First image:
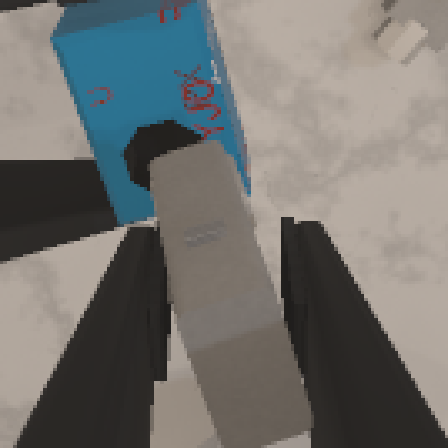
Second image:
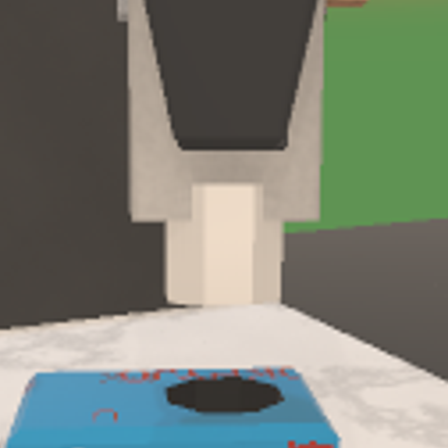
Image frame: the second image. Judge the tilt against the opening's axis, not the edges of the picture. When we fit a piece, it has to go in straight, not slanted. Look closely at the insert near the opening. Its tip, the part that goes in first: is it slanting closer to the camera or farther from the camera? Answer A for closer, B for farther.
A
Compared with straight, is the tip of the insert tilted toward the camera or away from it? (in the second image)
The tip is tilted 8° toward the camera.
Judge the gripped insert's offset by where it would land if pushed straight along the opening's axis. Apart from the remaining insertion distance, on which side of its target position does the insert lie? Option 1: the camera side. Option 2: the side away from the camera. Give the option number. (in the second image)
2
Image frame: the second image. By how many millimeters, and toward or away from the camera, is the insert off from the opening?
4.2 mm away from the camera.
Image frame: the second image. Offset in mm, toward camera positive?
-4.2 mm
